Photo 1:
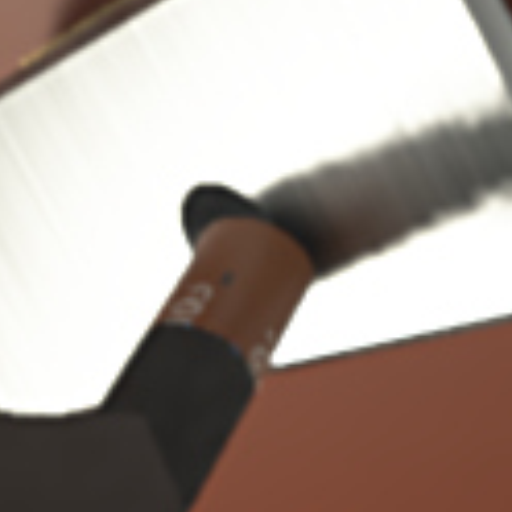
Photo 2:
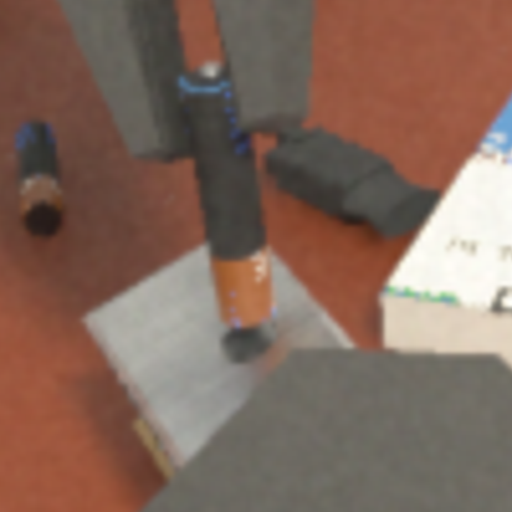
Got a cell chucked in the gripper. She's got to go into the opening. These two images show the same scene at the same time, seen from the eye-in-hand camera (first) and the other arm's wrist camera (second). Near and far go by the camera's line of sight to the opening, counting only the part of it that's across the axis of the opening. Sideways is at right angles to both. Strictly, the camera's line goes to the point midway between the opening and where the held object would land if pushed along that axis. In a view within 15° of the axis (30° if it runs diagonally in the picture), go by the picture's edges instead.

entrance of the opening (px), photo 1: [227, 236]
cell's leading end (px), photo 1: [257, 261]
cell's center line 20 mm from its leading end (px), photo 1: [160, 426]
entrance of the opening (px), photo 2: [247, 340]
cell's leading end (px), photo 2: [247, 313]
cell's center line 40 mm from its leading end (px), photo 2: [215, 98]
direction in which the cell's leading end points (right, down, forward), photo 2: [0.13, 0.78, 0.62]
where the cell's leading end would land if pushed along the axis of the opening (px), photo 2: [251, 321]
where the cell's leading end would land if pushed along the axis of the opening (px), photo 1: [271, 251]
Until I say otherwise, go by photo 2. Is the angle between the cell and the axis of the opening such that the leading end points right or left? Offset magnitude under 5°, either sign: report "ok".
left
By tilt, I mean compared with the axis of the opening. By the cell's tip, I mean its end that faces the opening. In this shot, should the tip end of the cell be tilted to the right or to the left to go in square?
It should be tilted to the right.
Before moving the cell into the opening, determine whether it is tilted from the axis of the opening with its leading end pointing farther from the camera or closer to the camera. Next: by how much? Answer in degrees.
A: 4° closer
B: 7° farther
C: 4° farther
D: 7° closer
D
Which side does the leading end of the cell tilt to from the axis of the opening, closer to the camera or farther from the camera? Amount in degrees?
closer, 7°
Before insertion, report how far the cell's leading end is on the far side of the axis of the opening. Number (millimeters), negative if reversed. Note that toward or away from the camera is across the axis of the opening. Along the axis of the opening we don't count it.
4.4
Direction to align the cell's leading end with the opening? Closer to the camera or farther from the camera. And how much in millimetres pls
closer, 4.4 mm
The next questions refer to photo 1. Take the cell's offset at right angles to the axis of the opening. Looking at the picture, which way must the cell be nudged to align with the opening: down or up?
Up
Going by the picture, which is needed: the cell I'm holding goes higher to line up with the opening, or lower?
higher
